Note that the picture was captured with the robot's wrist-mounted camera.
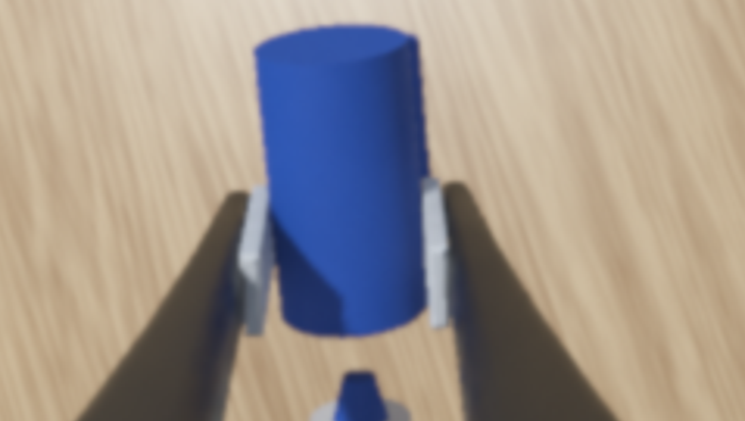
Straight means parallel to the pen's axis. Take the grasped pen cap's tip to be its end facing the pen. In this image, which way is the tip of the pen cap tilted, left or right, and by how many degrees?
Right, 2.4 degrees
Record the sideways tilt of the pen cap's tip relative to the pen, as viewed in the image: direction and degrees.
Right, 2.4°
